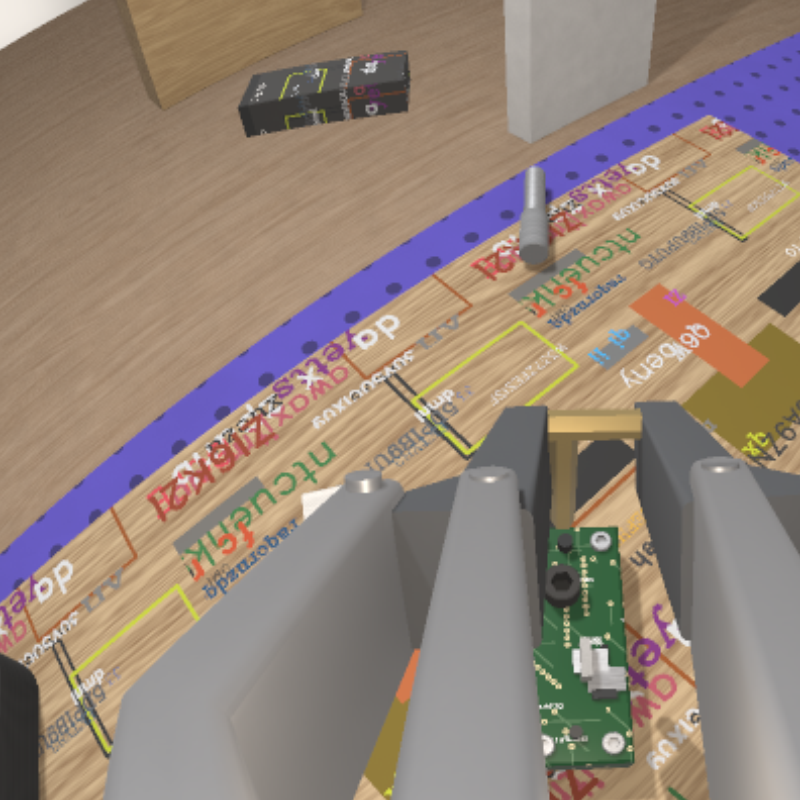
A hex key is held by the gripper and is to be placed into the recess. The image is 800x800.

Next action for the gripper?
It's lined up and straight, so slide it straight in.
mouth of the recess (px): [561, 581]
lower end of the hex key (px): [562, 520]
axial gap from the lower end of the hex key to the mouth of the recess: 39.4 mm
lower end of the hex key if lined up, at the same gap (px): [562, 520]
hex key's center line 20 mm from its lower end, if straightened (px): [563, 476]
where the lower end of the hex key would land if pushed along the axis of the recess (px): [562, 581]
